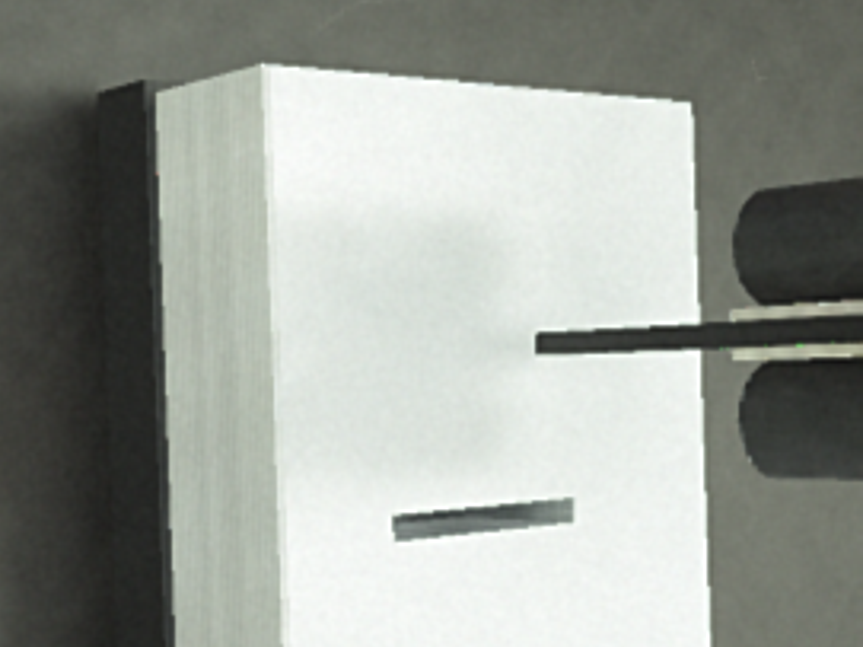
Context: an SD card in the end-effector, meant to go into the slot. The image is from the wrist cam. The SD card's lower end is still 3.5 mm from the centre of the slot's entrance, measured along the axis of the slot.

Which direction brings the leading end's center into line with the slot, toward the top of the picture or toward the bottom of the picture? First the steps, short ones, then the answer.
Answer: Leading end at (618, 342), slot at (487, 519)
Gap along the axis ≈ 3.5 mm
Pushed straight in, it lands at (585, 343)
Its miss has a component of 175.0 px toward the top of the picture
Scale that way ≈ 10.83 px/mm
Offset = 175.0 / 10.83 = 16.2 mm
=> Down
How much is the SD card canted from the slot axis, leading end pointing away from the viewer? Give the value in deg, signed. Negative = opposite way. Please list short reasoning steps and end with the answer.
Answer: Leading end at (618, 342)
20 mm back along its center line: (838, 331)
If it were straight, that would be at (837, 330)
The difference has a component of 0.9 px away from the viewer
At about 6.94 px/mm, that's 0.9 / 6.94 = 0.1 mm
Its back end leans asin(0.1 / 20) = 0° that way
=> 0
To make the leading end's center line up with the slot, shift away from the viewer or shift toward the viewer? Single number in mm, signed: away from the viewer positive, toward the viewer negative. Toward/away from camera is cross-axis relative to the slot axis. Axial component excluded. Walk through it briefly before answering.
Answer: Leading end at (618, 342), slot at (487, 519)
Gap along the axis ≈ 3.5 mm
Pushed straight in, it lands at (585, 343)
Its miss has a component of 99.2 px away from the viewer
Scale that way ≈ 7.15 px/mm
Offset = 99.2 / 7.15 = 13.9 mm
=> -13.9
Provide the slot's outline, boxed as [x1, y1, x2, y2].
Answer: [391, 497, 575, 543]
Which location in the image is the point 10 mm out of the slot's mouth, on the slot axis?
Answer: (585, 524)
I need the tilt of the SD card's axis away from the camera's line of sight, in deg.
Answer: 55°
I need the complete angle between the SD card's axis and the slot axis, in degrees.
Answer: 0°
